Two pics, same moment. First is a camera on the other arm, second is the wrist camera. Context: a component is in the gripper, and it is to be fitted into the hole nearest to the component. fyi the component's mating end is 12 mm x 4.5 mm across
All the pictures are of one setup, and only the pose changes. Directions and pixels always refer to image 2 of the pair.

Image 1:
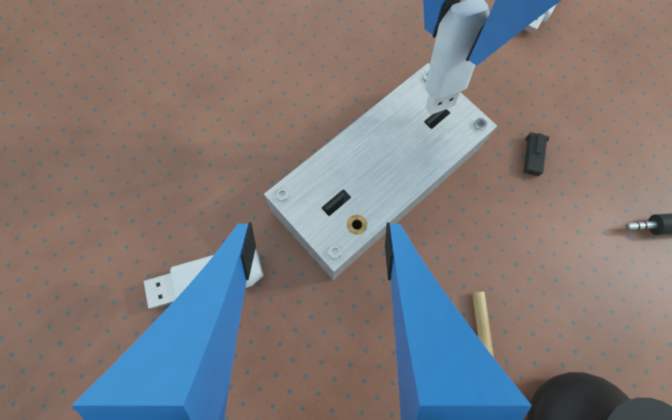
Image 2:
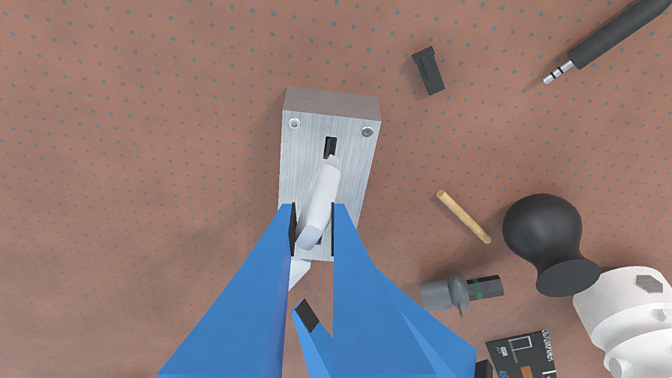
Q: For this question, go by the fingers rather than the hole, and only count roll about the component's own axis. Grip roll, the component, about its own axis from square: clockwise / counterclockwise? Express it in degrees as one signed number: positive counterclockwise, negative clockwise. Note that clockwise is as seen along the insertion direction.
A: -27

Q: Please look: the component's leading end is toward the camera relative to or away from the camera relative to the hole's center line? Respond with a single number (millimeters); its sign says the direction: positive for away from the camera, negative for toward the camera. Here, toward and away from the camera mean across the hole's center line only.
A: 1.9

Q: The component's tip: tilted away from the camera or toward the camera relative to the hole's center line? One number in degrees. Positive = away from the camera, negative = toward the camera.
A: 5

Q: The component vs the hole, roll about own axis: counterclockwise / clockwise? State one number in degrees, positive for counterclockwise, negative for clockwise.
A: -19
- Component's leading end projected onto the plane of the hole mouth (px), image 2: (329,151)
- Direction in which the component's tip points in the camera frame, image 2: [0.13, -0.58, 0.81]

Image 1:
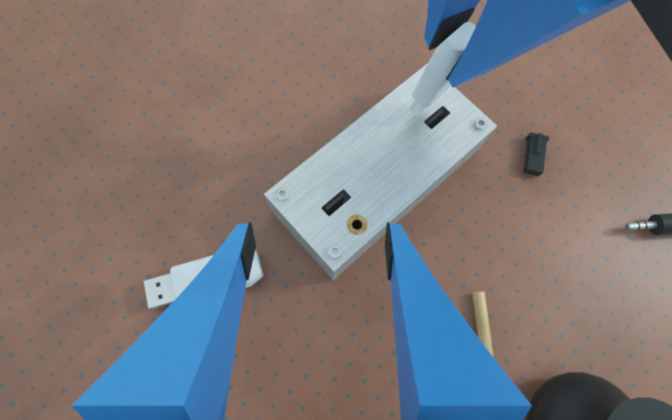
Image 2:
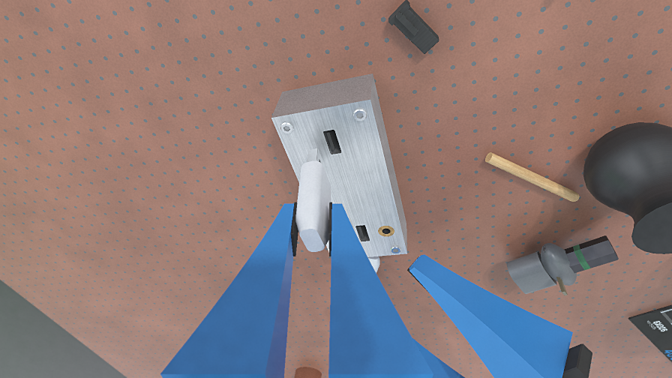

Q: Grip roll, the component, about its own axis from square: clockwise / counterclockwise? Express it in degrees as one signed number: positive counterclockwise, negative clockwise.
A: 17

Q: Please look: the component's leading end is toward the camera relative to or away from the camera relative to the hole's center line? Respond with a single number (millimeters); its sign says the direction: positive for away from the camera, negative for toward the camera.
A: 6.8

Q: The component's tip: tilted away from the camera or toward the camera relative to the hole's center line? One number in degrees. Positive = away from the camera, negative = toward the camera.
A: 3

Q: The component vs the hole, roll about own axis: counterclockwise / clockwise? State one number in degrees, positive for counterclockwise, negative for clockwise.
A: 2
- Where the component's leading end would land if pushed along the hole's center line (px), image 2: (319,151)
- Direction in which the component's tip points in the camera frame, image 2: [0.00, -0.65, 0.76]

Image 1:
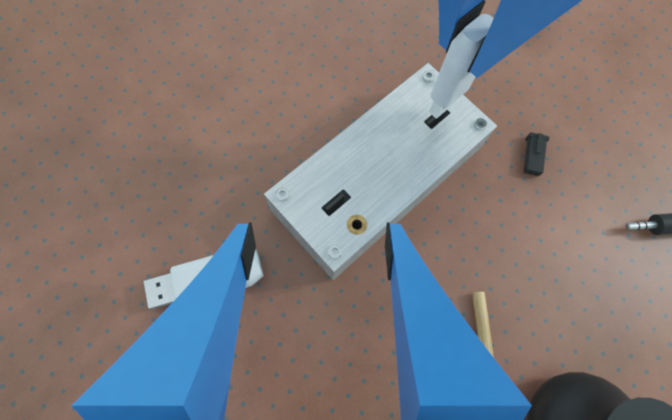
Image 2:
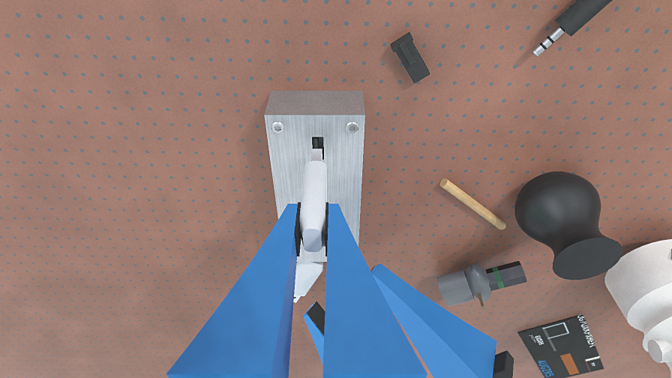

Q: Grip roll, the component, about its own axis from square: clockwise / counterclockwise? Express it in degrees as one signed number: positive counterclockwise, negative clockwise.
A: 0

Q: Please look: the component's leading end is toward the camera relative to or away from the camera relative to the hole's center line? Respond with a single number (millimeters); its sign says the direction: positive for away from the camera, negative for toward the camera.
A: 0.0

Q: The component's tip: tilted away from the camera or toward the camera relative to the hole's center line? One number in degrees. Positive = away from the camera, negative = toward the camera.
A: 0

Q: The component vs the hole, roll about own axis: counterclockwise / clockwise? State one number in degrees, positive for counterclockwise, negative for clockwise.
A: 0
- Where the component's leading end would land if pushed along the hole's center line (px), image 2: (318,148)
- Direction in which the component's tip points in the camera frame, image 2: [0.00, -0.65, 0.76]

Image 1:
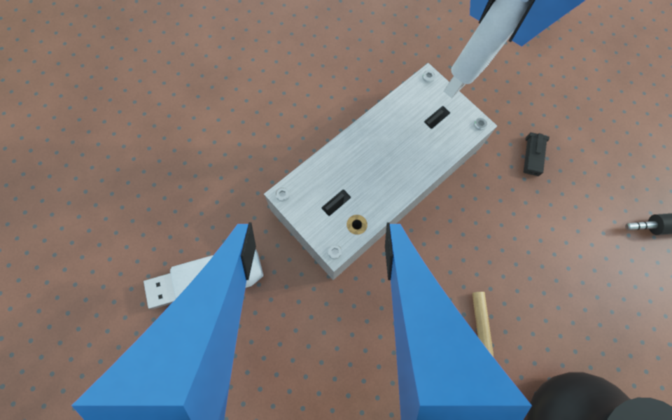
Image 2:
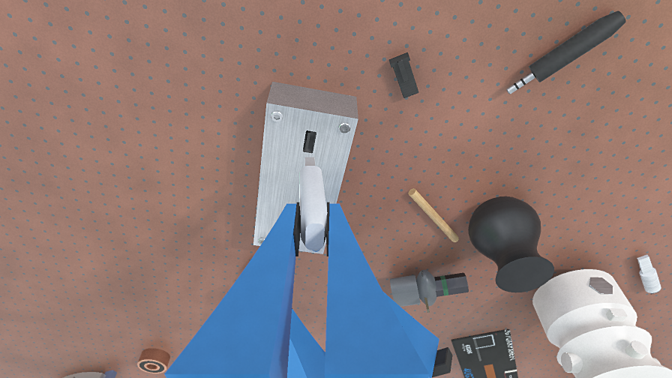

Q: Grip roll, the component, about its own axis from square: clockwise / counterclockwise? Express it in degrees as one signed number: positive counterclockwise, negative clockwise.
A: -4

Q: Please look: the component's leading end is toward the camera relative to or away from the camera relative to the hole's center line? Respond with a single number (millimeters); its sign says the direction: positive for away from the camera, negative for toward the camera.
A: -1.3

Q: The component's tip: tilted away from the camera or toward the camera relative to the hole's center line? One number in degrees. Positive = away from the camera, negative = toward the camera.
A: 7

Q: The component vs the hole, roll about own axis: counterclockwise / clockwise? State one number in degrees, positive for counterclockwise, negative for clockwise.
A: 7
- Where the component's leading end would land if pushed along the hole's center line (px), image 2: (311,140)
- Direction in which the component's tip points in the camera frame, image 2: [-0.10, -0.55, 0.83]

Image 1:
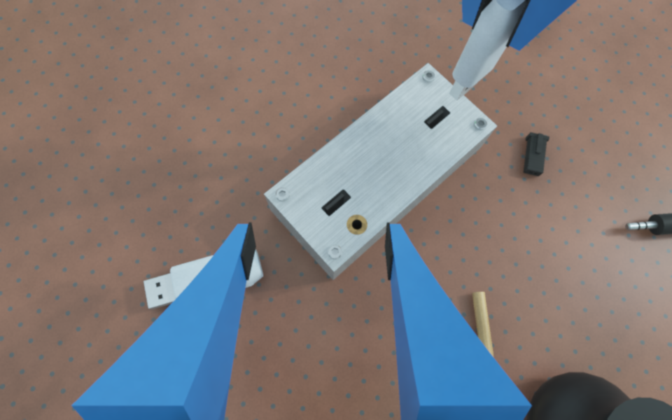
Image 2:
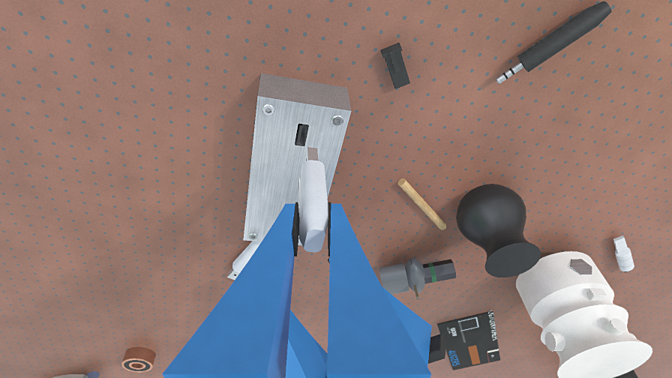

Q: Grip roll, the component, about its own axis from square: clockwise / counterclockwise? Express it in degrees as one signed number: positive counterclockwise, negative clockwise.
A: -12

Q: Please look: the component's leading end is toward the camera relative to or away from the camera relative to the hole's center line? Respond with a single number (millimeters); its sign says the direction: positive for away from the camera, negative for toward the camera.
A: -2.9

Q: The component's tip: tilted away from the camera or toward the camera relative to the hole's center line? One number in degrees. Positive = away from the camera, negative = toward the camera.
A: 0

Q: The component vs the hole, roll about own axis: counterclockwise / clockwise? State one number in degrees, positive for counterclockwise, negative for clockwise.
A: 1
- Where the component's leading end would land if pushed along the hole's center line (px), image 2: (309,130)
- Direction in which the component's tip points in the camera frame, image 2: [-0.08, -0.67, 0.74]
